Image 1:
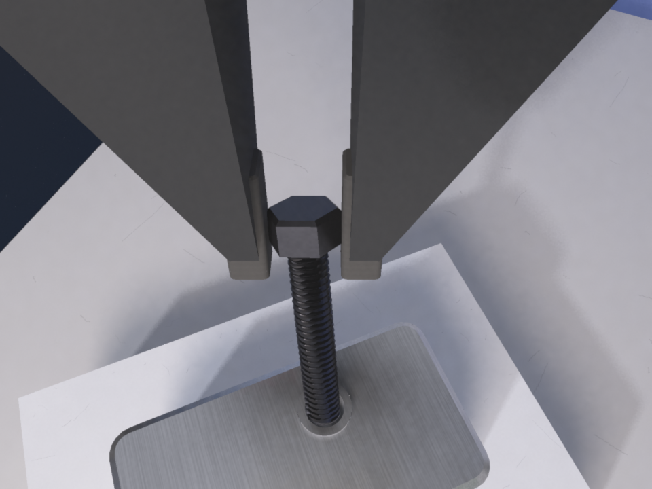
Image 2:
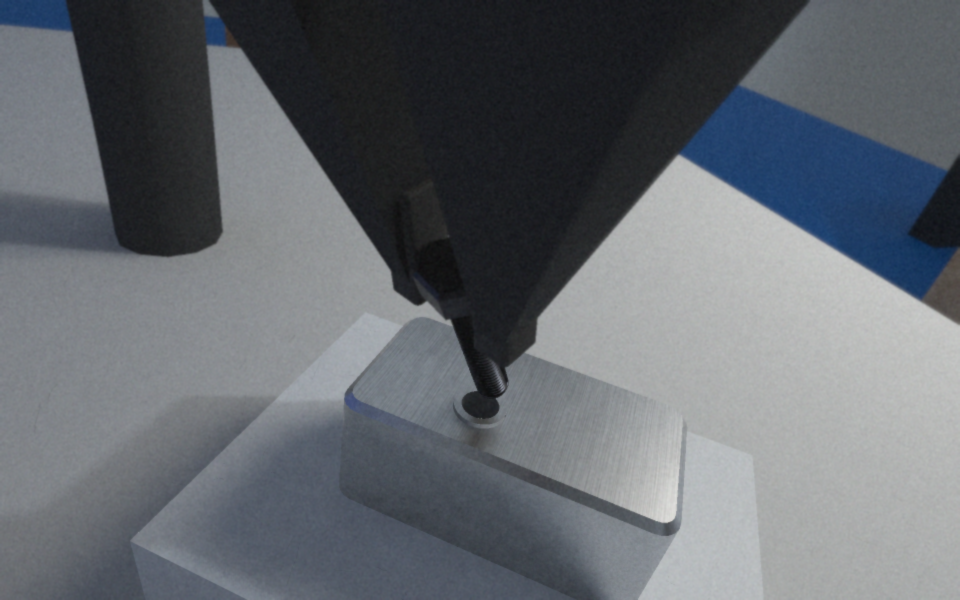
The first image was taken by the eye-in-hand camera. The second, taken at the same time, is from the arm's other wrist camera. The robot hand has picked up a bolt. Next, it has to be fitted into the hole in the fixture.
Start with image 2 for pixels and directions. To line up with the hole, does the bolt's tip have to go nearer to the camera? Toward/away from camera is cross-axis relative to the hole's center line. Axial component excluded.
Yes

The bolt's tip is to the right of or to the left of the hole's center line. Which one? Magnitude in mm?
2 mm right

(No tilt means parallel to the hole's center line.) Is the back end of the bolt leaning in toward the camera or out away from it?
toward

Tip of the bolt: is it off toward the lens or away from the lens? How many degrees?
Away from the lens, 28°

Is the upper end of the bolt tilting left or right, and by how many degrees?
Left, 13 degrees
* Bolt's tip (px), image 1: (323, 413)
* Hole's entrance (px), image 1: (324, 407)
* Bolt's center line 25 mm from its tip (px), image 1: (314, 324)
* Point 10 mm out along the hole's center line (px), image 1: (324, 395)
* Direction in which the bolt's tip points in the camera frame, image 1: [0.07, 0.88, 0.48]
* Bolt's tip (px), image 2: (492, 384)
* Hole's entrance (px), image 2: (480, 404)
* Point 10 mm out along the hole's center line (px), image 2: (487, 373)
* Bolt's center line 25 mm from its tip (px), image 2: (477, 336)
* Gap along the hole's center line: 5 mm
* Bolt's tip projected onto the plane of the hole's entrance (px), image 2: (488, 400)
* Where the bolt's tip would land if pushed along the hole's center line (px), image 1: (323, 418)
